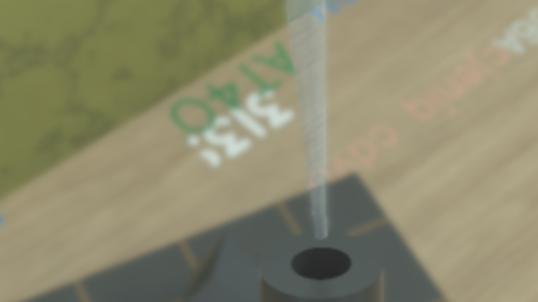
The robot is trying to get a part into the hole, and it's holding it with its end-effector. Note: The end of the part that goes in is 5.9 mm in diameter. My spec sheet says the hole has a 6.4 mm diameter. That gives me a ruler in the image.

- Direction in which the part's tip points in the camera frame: [0.07, 0.86, 0.50]
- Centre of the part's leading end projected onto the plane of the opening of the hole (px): (321, 255)
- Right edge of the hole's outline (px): (351, 262)
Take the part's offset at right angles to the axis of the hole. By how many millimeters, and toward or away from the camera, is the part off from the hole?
1.5 mm away from the camera.
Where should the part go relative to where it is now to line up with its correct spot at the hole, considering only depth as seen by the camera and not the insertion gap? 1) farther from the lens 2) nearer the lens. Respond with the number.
2
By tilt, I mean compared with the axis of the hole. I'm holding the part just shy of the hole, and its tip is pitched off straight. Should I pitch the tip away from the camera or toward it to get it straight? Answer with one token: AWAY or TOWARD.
TOWARD
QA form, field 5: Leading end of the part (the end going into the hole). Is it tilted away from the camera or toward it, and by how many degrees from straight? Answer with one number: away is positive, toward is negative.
5°
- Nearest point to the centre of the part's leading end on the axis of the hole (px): (320, 243)
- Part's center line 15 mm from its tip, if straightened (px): (317, 104)
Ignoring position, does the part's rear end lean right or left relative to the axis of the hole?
Left
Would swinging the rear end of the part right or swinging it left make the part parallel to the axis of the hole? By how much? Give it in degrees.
2° right
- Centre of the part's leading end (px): (320, 236)
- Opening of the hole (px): (321, 263)
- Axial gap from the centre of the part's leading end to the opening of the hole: 2.4 mm
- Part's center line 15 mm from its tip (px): (312, 111)
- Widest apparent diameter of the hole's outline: 61 px
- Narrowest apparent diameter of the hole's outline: 33 px
